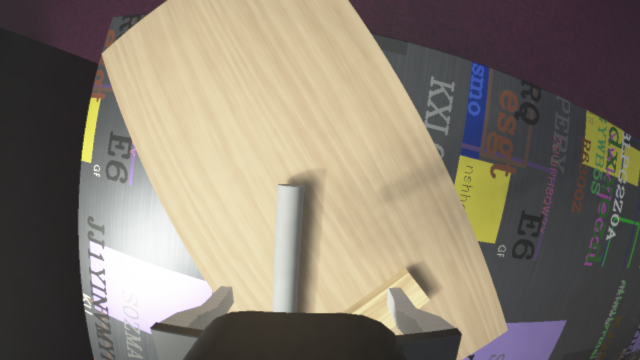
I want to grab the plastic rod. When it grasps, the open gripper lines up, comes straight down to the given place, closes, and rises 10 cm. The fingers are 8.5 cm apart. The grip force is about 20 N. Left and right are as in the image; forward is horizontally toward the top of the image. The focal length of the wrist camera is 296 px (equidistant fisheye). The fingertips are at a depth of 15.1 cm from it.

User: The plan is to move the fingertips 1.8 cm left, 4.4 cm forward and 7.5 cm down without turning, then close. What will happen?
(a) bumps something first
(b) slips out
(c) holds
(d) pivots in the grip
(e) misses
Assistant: c

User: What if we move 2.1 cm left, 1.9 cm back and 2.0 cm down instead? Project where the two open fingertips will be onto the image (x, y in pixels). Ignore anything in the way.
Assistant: (214, 304) and (345, 310)

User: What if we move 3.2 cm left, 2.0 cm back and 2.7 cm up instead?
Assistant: (168, 340) and (329, 355)

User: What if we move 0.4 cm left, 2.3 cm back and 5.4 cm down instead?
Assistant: (251, 290) and (365, 291)

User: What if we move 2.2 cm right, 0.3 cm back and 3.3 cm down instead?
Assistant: (280, 279) and (409, 276)

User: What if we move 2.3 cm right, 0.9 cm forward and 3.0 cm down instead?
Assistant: (280, 263) and (414, 260)

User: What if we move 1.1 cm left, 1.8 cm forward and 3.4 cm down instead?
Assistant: (230, 246) and (362, 247)

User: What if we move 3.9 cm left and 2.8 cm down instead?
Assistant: (190, 271) and (316, 277)

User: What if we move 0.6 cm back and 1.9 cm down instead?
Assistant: (242, 290) and (381, 291)
